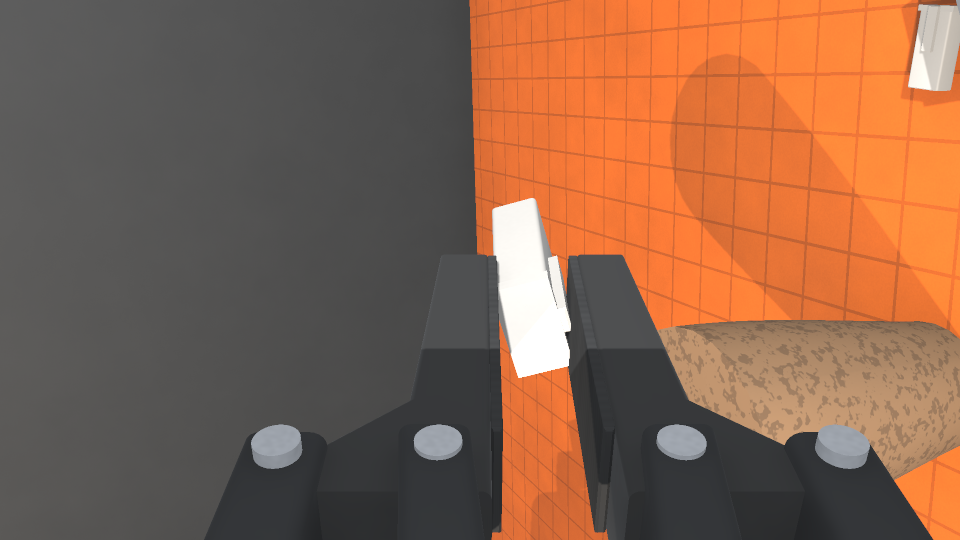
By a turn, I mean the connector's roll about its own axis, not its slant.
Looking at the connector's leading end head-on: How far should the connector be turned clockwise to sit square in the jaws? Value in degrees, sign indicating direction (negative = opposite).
-16
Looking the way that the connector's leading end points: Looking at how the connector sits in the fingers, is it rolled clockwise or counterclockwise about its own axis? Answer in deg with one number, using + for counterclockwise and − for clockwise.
16
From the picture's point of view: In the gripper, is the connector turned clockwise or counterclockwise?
counterclockwise
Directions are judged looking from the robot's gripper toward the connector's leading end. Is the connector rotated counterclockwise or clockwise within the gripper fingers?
counterclockwise
